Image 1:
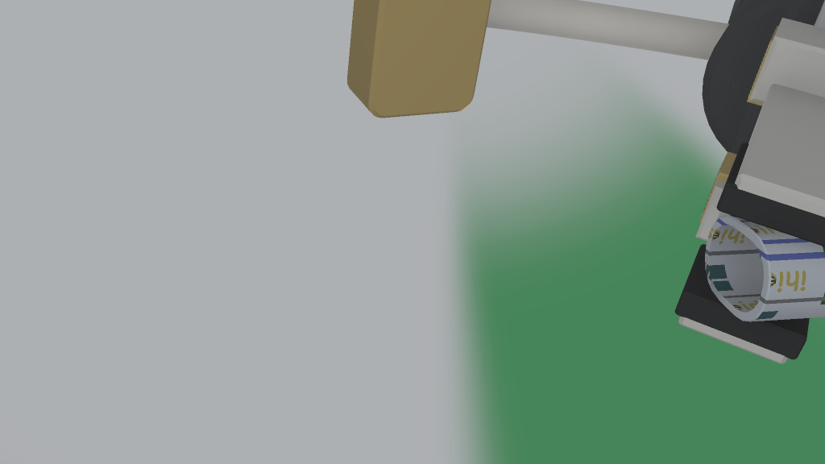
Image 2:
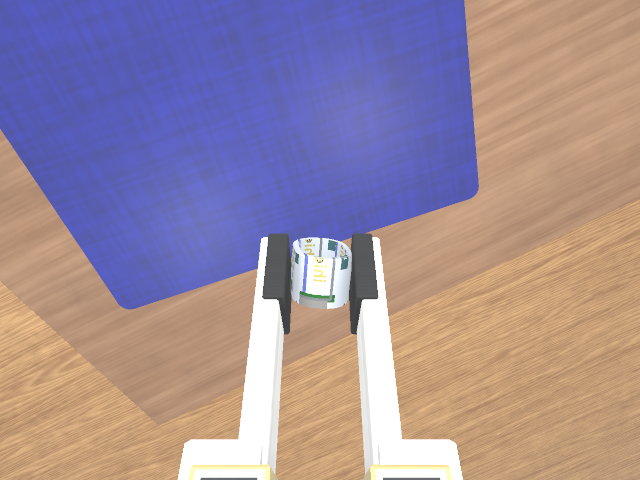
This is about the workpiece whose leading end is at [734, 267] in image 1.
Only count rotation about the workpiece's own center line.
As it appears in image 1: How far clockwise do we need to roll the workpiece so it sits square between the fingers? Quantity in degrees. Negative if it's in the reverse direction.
10.4

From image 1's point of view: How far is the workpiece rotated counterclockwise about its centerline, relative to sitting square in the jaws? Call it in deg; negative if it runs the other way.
10.4

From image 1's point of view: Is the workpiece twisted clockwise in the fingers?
no

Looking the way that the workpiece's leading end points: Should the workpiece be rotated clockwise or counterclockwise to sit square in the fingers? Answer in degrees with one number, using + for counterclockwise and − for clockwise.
10.4
